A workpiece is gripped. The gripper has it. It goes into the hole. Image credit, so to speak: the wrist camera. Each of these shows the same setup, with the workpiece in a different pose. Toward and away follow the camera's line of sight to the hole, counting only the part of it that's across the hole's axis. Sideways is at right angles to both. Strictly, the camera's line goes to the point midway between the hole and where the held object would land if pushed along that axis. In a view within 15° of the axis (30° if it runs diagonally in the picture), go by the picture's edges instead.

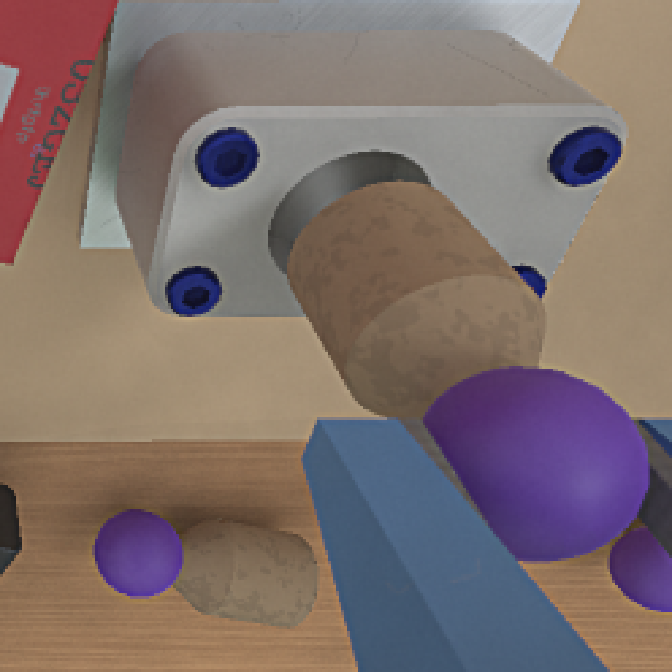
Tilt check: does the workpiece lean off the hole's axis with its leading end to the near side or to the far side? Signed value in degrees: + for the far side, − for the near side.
0
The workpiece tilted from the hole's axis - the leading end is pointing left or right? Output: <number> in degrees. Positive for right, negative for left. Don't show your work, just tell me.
0
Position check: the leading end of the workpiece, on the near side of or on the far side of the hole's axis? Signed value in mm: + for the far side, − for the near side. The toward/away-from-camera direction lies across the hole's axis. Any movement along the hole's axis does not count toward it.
0.0
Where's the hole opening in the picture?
(349, 222)
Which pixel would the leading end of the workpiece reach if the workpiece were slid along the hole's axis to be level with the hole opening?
(349, 222)

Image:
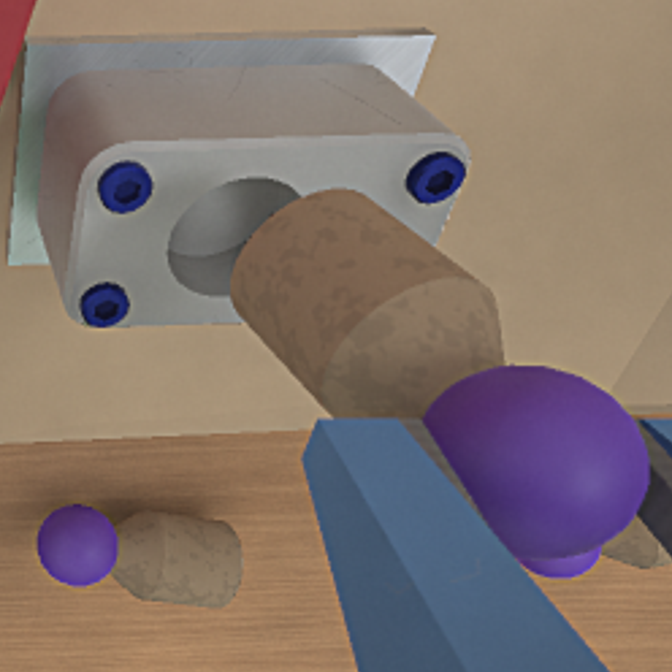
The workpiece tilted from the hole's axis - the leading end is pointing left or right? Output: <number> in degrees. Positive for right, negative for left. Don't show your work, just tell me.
-9
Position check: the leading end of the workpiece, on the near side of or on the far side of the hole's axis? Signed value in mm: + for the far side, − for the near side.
-6.4
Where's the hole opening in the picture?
(237, 240)
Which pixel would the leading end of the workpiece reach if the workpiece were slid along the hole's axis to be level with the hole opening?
(251, 186)

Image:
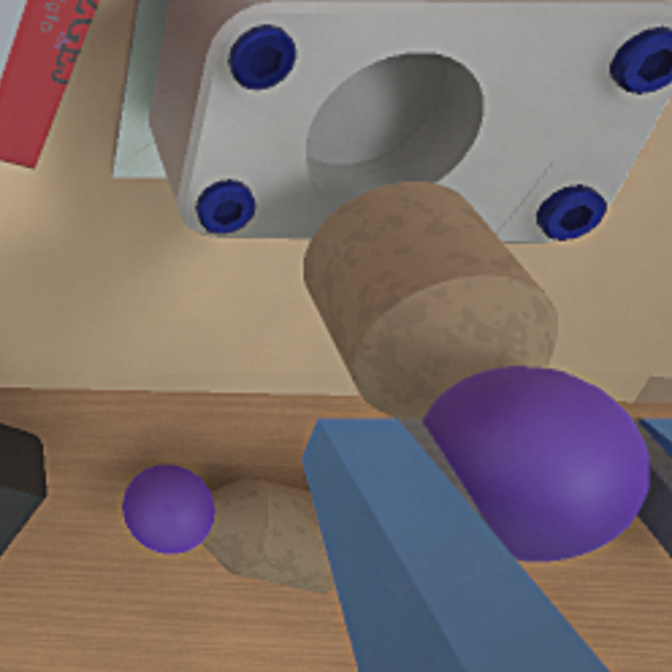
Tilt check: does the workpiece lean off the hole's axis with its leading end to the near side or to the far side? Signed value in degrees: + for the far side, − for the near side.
0
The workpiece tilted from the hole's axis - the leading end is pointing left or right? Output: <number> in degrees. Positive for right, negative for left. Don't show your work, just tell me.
0
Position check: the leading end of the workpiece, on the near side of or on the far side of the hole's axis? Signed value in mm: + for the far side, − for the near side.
7.7
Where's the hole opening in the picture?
(392, 133)
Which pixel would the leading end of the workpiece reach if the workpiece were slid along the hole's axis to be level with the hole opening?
(362, 213)

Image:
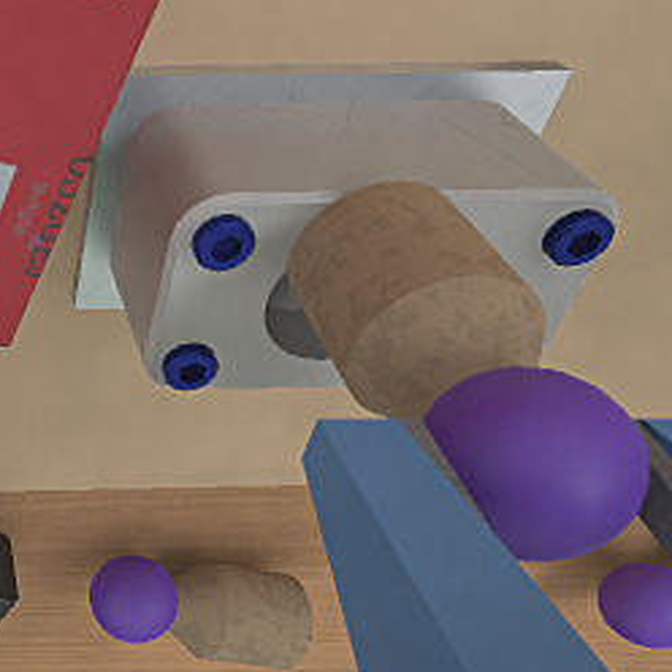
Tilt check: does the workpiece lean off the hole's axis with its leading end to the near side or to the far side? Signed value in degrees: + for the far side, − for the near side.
1
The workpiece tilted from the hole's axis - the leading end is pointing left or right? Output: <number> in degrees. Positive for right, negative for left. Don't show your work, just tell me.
0
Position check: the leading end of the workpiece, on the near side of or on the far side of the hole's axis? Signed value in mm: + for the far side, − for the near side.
-5.2
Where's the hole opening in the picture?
(344, 300)
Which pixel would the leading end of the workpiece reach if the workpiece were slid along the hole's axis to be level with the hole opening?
(368, 249)

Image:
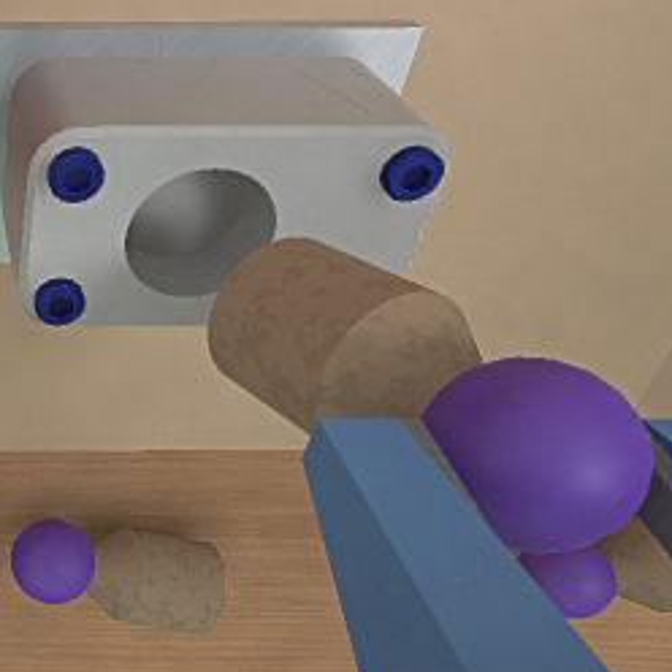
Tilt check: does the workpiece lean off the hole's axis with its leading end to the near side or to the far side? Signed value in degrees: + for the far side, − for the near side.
1
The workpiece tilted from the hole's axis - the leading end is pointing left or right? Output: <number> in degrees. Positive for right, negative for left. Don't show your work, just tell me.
-22
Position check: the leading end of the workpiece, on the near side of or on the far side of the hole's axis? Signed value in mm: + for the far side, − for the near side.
5.5
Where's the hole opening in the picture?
(199, 236)
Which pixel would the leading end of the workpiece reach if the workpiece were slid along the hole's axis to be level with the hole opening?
(241, 253)

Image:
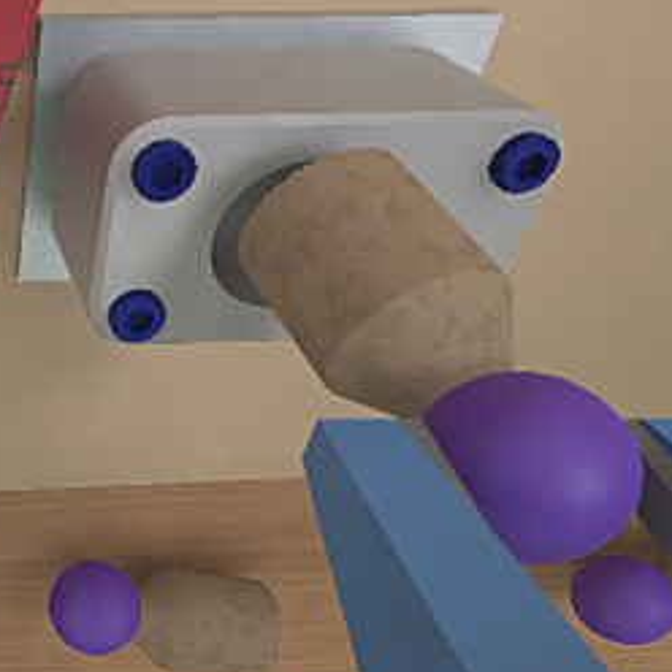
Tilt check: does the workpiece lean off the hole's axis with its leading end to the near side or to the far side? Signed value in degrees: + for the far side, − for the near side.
-19
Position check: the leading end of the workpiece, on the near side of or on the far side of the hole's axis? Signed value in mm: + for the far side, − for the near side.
-3.0
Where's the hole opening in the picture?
(292, 238)
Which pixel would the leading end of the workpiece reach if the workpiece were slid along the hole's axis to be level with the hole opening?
(304, 201)

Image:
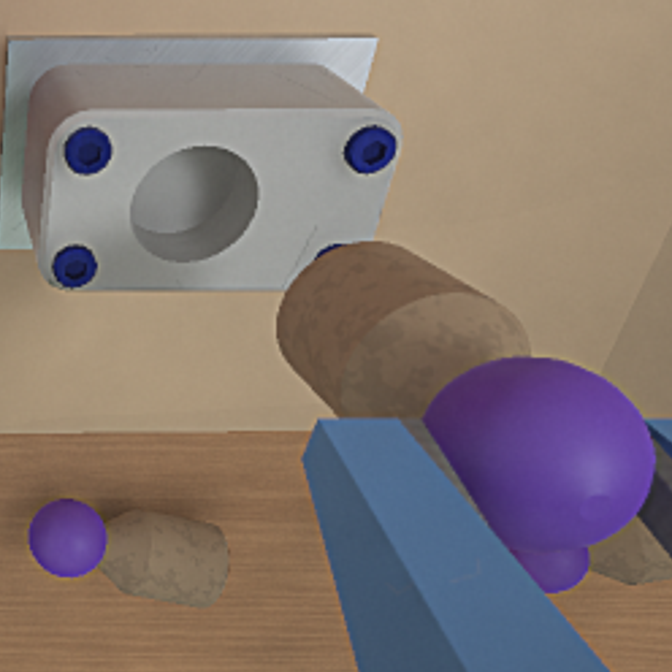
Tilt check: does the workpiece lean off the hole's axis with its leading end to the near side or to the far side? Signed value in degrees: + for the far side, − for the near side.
8
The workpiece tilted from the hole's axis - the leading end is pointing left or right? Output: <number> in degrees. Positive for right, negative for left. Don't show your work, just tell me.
-6
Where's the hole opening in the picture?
(193, 206)
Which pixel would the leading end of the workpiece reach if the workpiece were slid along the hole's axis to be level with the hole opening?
(263, 204)

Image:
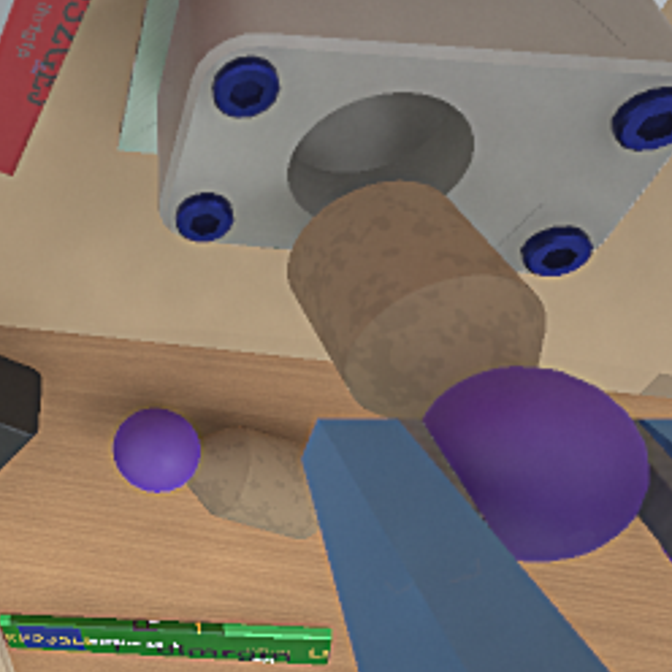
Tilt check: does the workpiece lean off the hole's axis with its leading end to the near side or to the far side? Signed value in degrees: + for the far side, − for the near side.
4
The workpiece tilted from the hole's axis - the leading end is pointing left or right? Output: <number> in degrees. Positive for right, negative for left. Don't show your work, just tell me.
-14
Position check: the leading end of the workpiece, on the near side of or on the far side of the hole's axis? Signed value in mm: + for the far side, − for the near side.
6.6
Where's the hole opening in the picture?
(377, 164)
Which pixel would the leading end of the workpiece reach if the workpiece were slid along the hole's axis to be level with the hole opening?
(360, 212)
